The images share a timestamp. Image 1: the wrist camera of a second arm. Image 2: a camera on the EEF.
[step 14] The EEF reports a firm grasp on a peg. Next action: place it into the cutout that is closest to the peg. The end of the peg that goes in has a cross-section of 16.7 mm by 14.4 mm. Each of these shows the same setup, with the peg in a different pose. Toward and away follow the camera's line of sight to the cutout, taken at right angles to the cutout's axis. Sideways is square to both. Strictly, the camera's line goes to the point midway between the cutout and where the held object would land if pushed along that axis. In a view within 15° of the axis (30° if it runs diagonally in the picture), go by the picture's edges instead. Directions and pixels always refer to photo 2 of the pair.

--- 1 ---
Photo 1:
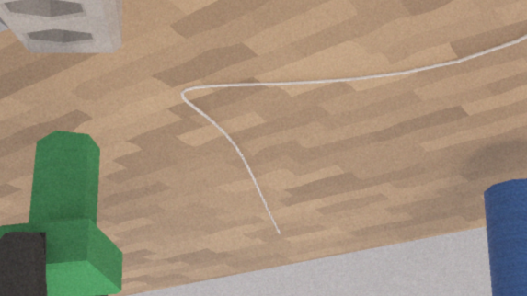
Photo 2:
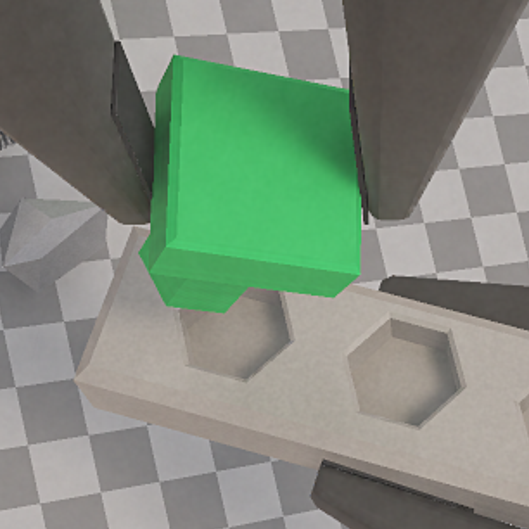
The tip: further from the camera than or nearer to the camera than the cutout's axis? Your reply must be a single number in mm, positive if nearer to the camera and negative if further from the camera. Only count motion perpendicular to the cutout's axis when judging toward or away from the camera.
2
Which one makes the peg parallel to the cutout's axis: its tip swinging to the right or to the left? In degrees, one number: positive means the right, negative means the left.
19
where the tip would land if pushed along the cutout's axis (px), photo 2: [228, 337]

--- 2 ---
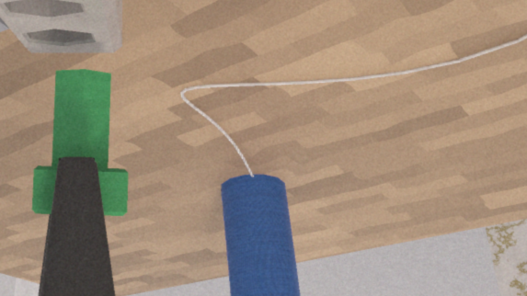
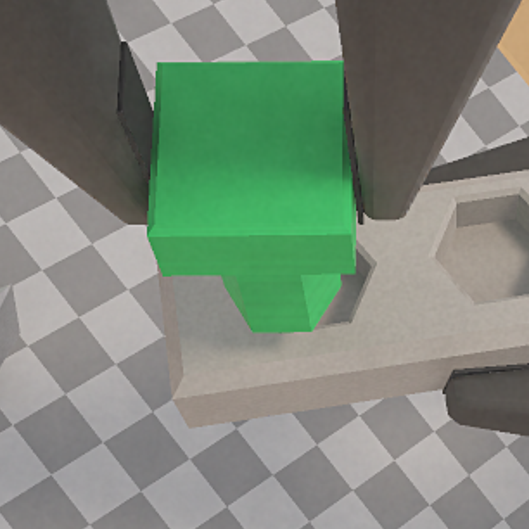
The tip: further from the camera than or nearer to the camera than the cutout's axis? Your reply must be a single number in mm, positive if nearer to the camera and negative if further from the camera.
5
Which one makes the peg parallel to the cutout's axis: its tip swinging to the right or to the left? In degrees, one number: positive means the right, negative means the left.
1
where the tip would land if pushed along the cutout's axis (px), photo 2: [290, 312]

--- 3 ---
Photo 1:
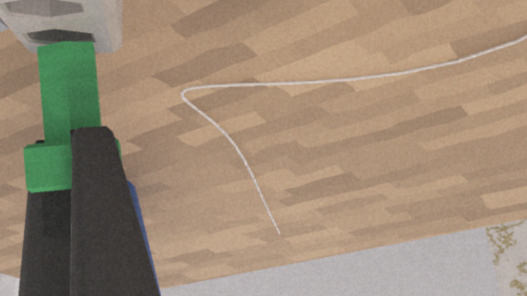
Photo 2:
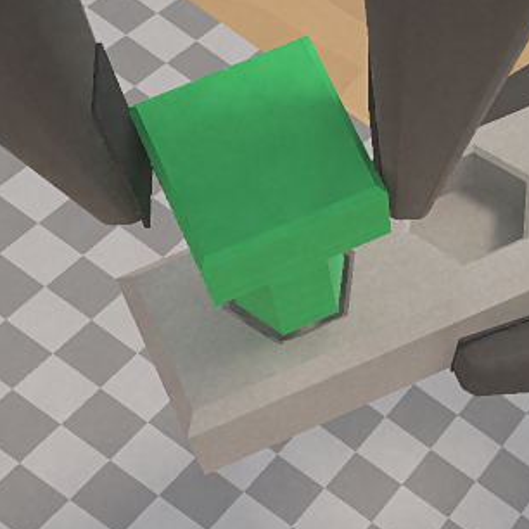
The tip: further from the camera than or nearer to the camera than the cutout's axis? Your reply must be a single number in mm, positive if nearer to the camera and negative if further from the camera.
2
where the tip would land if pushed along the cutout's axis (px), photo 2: [292, 290]

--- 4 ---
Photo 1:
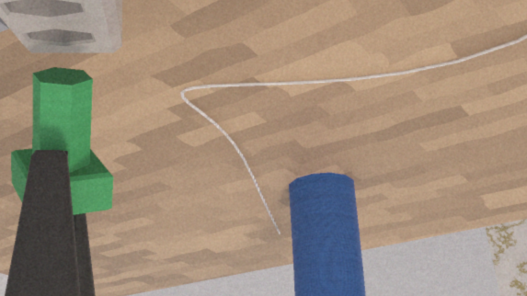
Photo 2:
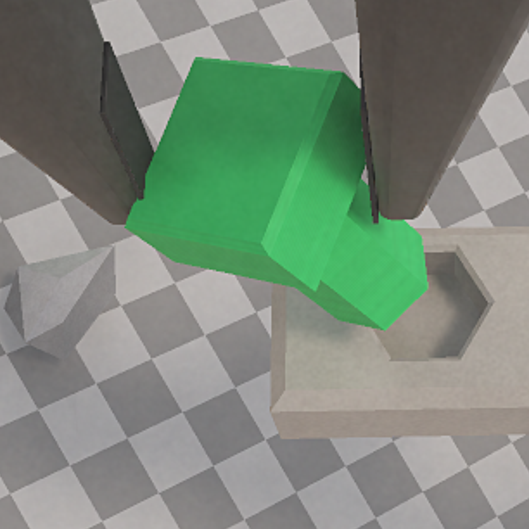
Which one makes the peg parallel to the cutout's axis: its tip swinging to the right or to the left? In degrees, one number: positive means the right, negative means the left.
-26
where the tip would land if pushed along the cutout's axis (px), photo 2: [382, 303]

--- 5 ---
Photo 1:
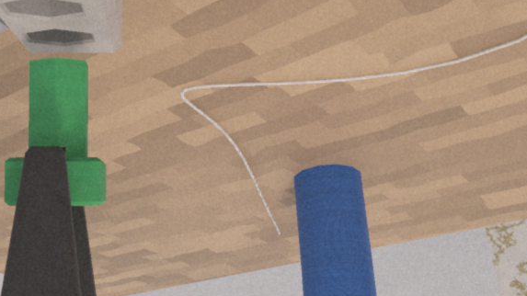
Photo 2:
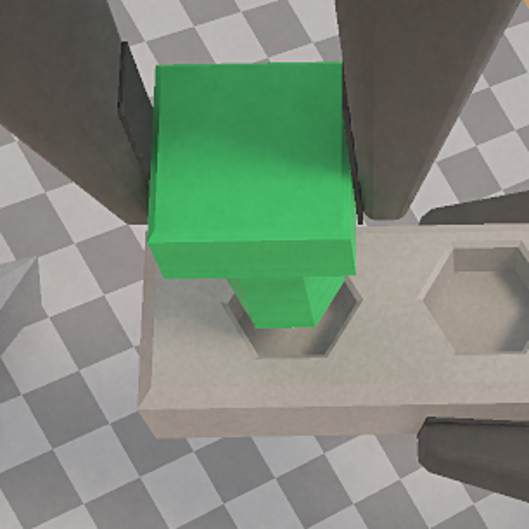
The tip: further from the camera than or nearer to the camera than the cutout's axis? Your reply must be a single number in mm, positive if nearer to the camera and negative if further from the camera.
0
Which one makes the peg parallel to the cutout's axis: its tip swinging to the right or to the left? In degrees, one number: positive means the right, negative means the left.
0
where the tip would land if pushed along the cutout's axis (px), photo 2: [291, 300]
